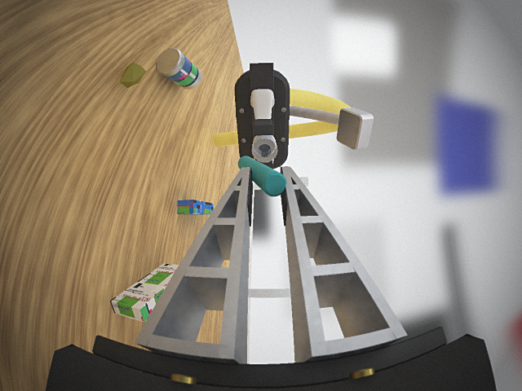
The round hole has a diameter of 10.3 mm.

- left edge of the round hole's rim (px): (257, 150)
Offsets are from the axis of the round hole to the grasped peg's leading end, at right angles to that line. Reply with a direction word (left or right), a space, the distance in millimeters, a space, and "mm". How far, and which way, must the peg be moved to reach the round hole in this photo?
right 12.8 mm
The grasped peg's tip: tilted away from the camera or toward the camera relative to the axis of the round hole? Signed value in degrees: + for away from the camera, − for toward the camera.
+12.3
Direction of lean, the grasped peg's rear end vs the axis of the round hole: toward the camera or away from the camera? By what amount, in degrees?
toward, 12.3°
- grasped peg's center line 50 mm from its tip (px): (268, 179)
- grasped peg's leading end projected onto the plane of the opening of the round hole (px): (247, 151)
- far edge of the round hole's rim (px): (264, 157)
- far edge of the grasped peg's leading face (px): (245, 169)
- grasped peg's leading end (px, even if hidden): (245, 163)
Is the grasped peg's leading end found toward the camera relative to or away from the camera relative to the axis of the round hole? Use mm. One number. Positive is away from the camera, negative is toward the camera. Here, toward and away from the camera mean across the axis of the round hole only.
+1.7
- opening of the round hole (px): (264, 150)
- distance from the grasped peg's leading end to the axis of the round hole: 12.9 mm
